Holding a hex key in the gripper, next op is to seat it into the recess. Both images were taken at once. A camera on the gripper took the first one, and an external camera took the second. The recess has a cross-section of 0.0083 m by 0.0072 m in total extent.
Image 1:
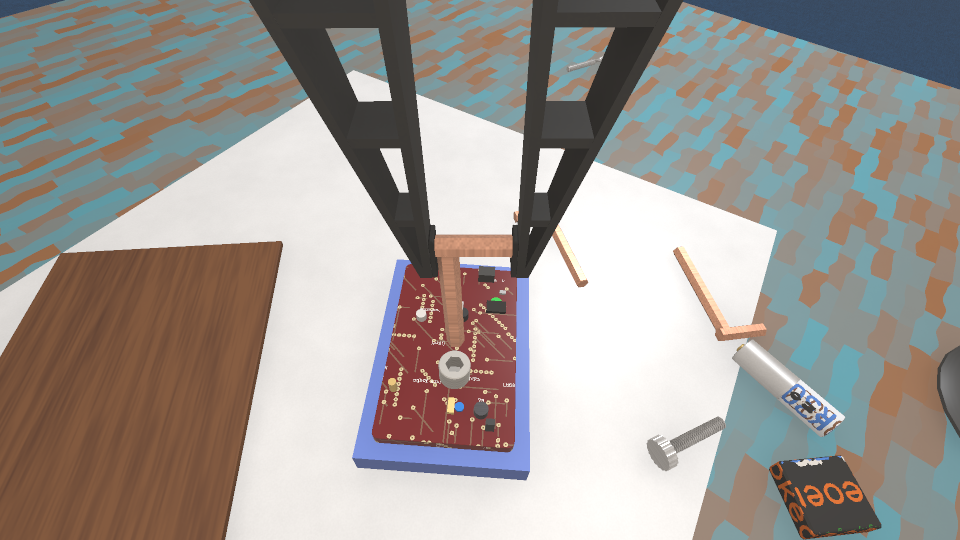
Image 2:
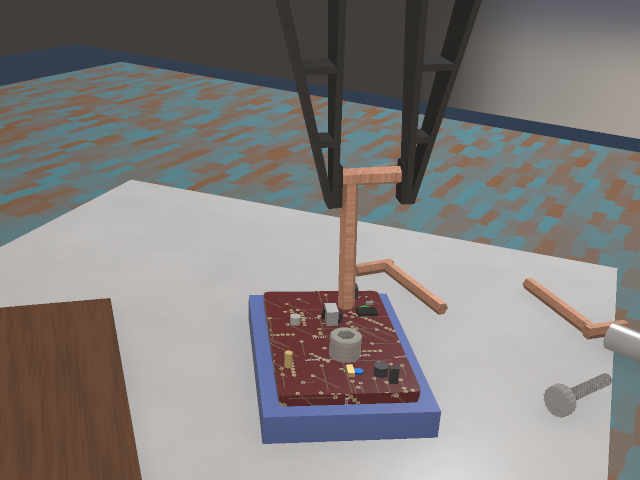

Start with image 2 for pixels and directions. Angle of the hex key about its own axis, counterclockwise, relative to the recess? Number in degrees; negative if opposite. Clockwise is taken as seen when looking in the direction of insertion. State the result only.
3

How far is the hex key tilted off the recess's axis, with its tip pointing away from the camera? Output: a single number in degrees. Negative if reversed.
1

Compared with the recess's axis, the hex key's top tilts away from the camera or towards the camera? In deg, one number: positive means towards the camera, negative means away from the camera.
1

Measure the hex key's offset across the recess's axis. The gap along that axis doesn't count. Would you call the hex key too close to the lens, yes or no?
No

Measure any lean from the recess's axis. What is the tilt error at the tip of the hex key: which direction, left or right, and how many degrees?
Right, 2°

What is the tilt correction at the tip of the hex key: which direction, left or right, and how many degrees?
Left, 2°

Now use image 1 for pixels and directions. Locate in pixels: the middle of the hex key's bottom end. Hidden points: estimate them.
(455, 341)

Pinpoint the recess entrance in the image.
(454, 364)

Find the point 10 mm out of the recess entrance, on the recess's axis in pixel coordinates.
(454, 352)

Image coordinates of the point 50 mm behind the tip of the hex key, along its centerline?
(449, 266)

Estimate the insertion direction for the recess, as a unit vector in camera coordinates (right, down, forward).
[-0.04, 0.63, 0.77]

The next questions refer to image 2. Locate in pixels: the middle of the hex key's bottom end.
(346, 306)

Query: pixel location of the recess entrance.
(346, 334)

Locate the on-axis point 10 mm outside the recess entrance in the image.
(347, 314)

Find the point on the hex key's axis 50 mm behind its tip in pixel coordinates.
(349, 201)

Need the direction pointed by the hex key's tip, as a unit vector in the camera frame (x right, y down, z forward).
[-0.01, 0.92, 0.40]

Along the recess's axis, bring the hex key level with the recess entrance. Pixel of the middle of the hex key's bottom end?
(344, 329)

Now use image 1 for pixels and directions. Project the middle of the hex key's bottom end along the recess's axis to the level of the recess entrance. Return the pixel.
(455, 354)

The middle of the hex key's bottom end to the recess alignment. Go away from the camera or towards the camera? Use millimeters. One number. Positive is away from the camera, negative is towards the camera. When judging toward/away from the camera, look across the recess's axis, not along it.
-5.0

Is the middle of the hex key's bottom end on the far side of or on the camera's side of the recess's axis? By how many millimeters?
Far side, 5.0 mm
